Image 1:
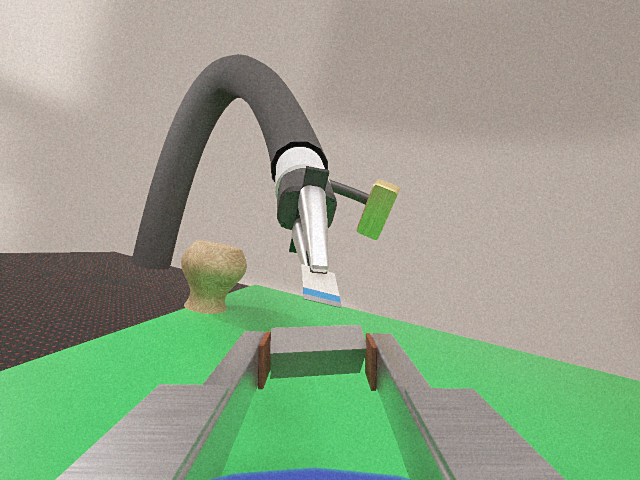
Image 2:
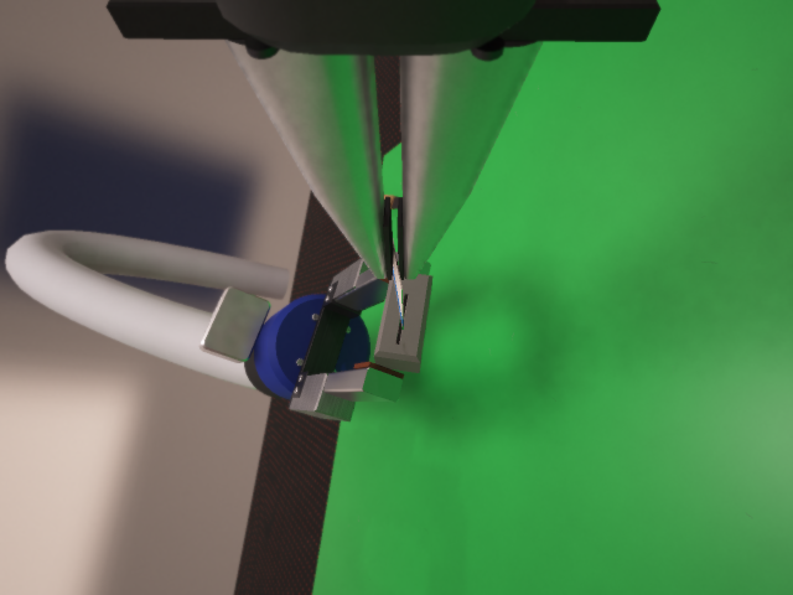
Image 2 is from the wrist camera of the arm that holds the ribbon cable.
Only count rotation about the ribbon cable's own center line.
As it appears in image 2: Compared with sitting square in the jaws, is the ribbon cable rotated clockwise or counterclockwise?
counterclockwise
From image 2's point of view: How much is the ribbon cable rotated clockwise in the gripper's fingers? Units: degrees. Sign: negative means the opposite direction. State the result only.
-11
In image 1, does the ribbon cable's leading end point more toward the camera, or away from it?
toward
